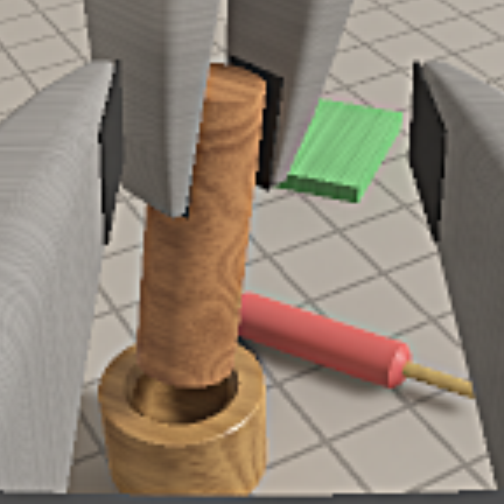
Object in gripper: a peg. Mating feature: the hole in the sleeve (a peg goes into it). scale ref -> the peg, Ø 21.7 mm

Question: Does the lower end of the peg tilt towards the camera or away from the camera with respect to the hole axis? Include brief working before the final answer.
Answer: If it were straight, the peg would be seen about 48° from end-on
It's seen about 57° from end-on
Its tail end leans 57 - 48 = 9° away from the camera, so its lower end points towards the camera
So: Towards
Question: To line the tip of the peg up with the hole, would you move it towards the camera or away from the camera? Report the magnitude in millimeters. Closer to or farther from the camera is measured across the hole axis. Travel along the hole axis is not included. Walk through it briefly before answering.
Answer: Lower end at [184, 359], hole at [181, 384]
Gap along the axis ≈ 9.3 mm
Pushed straight in, it lands at [187, 389]
Its miss has a component of 5.8 px towards the camera
Scale that way ≈ 3.03 px/mm
Offset = 5.8 / 3.03 = 1.9 mm
So: Away, 1.9 mm
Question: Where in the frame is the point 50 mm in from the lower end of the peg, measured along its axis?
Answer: [204, 151]
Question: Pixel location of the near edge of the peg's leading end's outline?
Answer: [188, 387]
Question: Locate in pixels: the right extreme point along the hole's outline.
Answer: [229, 380]
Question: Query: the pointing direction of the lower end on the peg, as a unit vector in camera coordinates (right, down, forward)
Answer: [-0.09, 0.92, 0.37]
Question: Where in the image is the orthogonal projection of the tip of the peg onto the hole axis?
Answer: [178, 353]
